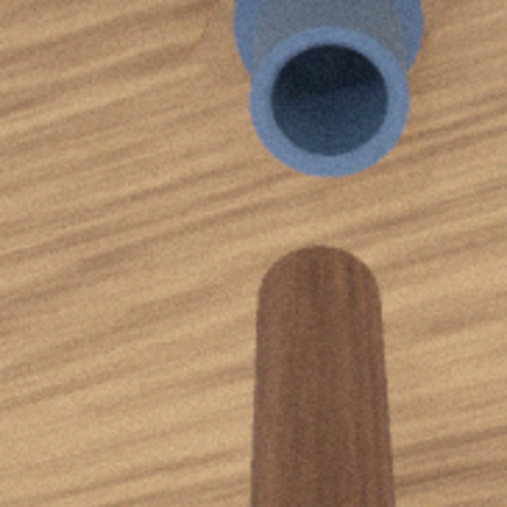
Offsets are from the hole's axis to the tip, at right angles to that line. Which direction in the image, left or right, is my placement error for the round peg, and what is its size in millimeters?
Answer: Left, 1.0 mm

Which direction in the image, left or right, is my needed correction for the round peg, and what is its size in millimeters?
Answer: Right, 1.0 mm

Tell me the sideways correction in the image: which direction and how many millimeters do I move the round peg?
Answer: Right, 1.0 mm

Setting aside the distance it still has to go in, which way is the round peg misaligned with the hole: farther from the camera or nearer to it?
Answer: Farther

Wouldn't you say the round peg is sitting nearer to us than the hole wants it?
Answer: No

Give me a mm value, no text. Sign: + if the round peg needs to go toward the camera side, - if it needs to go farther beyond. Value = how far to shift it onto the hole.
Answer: 5.8
